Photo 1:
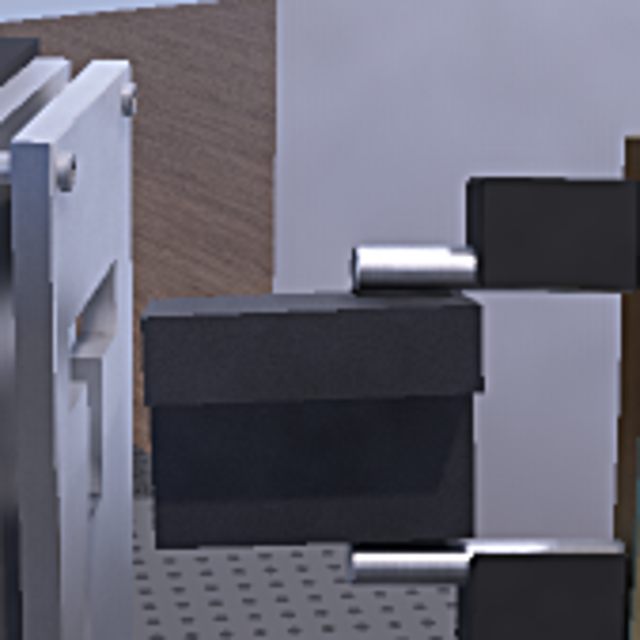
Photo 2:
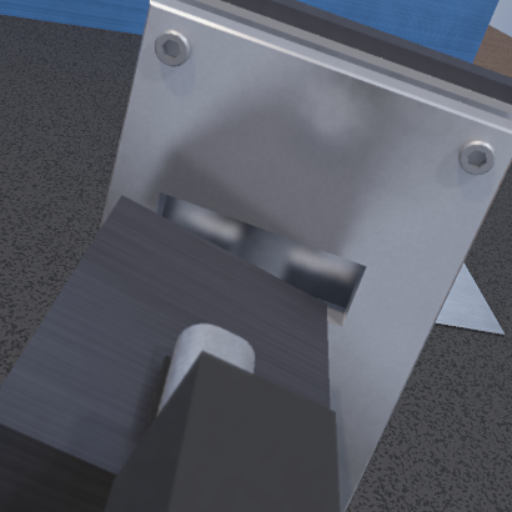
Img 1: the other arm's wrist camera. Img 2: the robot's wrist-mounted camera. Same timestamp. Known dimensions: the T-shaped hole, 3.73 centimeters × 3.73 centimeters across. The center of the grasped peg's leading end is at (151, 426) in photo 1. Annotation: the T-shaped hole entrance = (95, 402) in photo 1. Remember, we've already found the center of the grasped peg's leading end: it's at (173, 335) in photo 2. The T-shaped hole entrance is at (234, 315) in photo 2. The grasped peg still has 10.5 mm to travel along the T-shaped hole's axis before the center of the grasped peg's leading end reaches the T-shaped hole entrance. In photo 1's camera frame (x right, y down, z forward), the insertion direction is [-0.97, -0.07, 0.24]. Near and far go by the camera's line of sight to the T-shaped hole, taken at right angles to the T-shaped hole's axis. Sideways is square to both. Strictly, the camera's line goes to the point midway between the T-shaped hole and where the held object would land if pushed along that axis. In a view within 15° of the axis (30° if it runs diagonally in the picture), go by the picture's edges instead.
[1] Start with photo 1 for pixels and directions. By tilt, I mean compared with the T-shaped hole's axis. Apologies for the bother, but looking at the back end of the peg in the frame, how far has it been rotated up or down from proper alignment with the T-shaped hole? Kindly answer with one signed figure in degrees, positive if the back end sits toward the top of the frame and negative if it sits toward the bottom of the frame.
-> +6°
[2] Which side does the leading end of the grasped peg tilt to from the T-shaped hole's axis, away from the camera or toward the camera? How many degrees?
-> toward, 6°
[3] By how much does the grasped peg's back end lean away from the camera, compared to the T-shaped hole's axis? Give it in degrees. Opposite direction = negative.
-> 6
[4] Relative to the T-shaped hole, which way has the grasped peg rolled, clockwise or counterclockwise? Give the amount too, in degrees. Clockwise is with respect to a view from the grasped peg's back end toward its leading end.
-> clockwise, 14°
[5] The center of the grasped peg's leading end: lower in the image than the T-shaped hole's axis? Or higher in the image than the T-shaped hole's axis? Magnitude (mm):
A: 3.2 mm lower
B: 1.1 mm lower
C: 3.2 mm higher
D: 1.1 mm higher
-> A
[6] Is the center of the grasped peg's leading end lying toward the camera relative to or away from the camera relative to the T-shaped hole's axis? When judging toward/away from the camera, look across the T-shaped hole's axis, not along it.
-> toward
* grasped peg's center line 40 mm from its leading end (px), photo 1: (409, 416)
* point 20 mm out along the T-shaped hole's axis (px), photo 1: (219, 410)
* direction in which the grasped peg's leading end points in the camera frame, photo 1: [-0.99, 0.04, 0.13]
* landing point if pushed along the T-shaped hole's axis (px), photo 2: (192, 301)
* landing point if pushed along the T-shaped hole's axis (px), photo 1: (85, 422)
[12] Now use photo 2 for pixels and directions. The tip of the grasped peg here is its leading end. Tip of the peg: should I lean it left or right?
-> Right.
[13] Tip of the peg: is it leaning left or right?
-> Left.
